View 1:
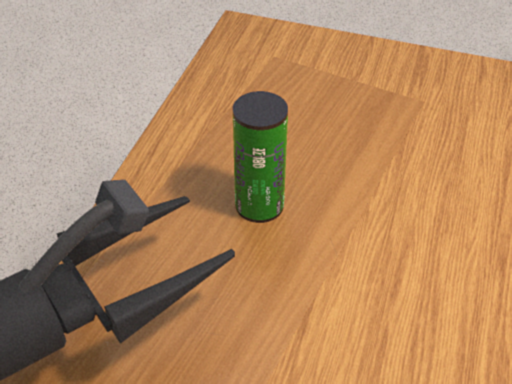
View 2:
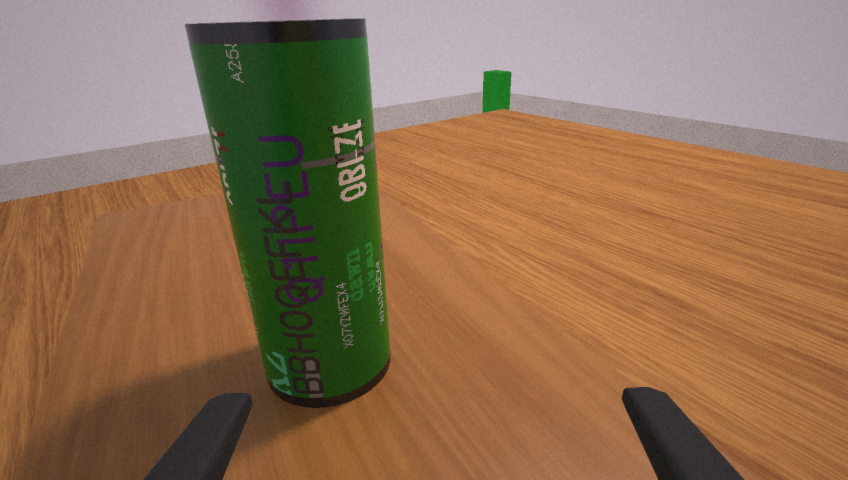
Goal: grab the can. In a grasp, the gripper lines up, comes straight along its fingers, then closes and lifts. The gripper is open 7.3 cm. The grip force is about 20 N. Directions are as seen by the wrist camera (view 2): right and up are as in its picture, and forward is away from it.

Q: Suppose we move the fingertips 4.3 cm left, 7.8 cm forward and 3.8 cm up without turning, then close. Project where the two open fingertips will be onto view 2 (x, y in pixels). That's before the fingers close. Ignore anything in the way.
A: (213, 222) and (411, 218)

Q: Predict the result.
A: It's held firmly, and lifts cleanly.

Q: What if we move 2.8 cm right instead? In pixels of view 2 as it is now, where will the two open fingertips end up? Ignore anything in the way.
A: (390, 399) and (763, 394)

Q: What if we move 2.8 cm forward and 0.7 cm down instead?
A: (293, 389) and (577, 385)
